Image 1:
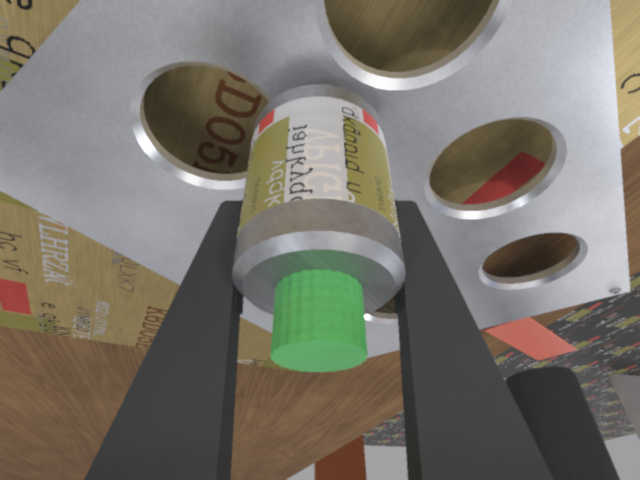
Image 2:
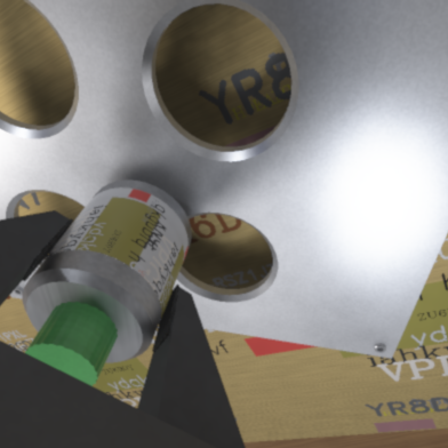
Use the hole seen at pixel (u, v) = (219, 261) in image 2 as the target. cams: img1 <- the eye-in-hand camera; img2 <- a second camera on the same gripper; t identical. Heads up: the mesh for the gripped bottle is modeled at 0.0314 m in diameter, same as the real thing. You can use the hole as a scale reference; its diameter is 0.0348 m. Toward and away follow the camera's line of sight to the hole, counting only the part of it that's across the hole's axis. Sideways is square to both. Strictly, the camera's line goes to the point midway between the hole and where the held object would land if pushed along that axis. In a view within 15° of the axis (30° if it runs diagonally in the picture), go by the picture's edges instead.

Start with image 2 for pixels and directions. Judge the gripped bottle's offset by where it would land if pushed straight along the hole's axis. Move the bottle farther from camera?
Yes

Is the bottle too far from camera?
No

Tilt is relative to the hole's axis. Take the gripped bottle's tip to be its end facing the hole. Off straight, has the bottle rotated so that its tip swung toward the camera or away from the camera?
Away from the camera

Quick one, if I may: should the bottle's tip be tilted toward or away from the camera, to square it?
Toward

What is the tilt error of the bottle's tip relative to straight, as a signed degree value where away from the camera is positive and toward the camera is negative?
+2°

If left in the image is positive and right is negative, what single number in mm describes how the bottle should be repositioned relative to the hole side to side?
-27 mm
